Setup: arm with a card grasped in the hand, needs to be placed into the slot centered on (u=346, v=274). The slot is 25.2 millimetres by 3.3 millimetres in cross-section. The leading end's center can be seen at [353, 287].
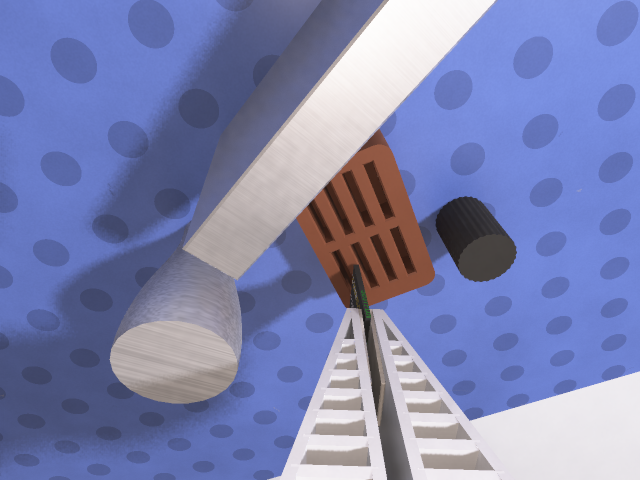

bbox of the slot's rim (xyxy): [331, 250, 360, 295]
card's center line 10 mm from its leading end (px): [356, 302]
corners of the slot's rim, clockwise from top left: [331, 253], [338, 250], [360, 293], [353, 295]
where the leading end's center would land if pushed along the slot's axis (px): [353, 285]

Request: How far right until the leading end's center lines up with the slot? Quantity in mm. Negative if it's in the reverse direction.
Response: -2.1

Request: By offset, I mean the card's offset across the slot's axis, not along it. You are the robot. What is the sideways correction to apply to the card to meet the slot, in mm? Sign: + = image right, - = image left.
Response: -2.1 mm

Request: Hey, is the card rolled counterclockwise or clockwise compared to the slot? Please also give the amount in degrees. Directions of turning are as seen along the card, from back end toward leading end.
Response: clockwise, 25.9°

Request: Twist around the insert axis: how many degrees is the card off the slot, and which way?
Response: 25.9°, clockwise

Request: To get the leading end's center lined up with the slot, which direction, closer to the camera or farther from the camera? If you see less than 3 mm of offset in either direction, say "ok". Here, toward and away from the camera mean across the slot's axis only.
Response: closer

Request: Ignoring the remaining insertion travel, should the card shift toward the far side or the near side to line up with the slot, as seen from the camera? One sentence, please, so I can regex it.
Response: It should shift toward the near side.
